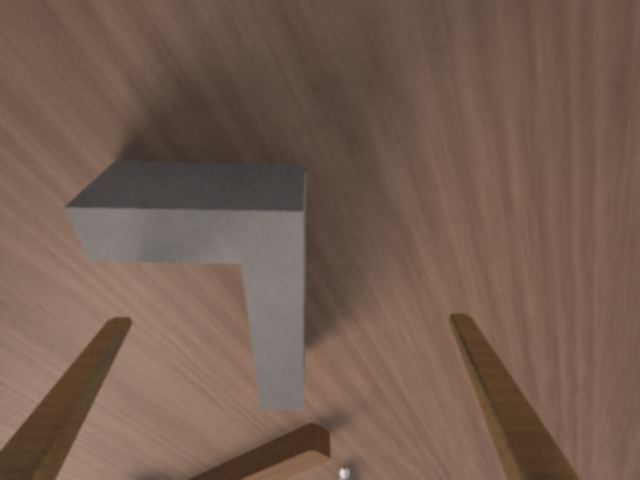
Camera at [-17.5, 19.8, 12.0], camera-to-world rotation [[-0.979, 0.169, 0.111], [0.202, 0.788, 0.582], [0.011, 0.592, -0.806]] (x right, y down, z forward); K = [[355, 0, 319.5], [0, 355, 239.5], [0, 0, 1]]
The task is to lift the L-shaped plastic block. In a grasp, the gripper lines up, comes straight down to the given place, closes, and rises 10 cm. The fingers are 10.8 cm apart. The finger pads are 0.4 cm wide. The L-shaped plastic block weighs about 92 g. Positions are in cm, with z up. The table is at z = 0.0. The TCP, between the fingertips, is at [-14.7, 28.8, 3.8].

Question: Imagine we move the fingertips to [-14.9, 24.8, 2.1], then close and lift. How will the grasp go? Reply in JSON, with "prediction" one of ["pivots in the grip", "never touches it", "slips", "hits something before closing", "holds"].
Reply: {"prediction": "hits something before closing"}
